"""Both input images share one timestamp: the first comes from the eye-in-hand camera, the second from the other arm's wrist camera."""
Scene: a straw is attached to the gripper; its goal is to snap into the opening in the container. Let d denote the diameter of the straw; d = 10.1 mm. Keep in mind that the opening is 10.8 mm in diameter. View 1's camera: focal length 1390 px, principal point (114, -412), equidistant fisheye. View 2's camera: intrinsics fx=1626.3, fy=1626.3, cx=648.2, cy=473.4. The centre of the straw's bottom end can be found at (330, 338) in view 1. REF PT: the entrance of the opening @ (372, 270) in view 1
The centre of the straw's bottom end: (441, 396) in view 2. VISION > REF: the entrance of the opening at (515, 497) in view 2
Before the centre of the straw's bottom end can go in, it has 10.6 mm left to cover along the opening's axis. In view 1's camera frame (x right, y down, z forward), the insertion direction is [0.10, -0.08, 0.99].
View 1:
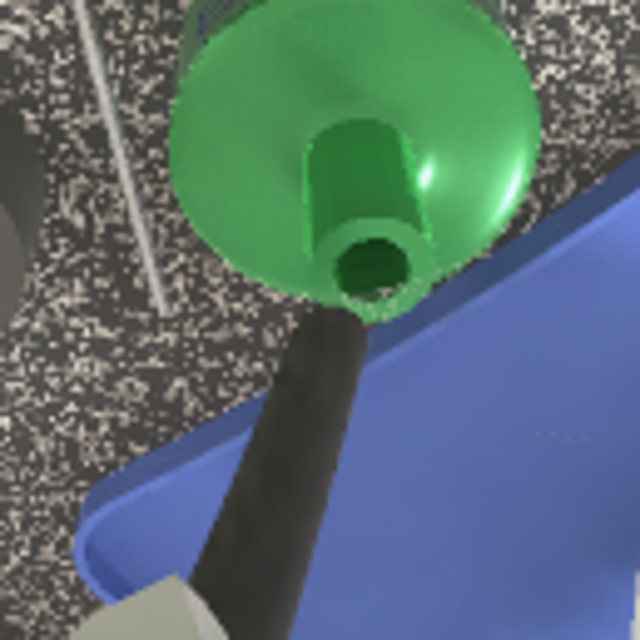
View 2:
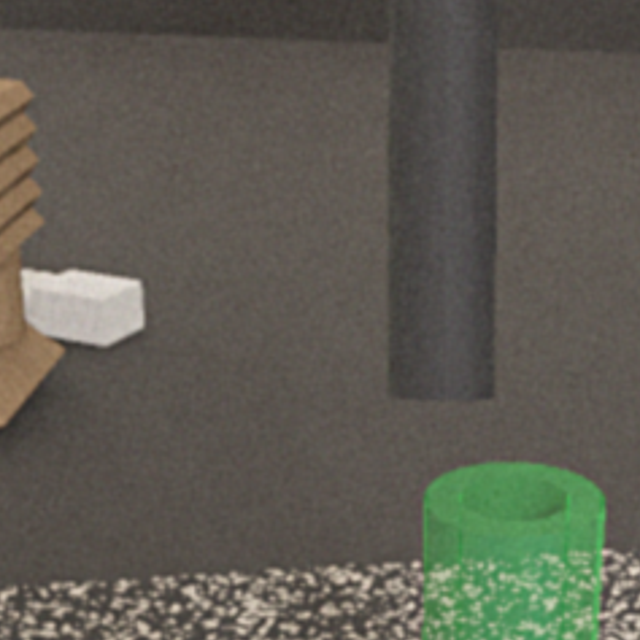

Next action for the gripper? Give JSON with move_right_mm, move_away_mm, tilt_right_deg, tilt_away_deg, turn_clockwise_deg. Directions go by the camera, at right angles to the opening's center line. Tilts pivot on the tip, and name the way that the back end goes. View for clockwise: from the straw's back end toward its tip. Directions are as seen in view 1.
{"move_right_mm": 6.5, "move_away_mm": -3.4, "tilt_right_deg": 8, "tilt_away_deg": 14, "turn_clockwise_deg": 0}
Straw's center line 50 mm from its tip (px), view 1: (270, 516)
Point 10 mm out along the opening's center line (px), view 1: (377, 310)
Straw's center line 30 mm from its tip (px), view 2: (443, 74)
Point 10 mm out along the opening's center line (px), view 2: (518, 403)
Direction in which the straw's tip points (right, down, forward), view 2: [-0.02, 0.99, 0.13]
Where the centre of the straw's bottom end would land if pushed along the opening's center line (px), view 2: (440, 497)
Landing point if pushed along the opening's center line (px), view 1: (327, 296)
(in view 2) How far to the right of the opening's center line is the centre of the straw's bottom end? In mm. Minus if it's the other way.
-7.3
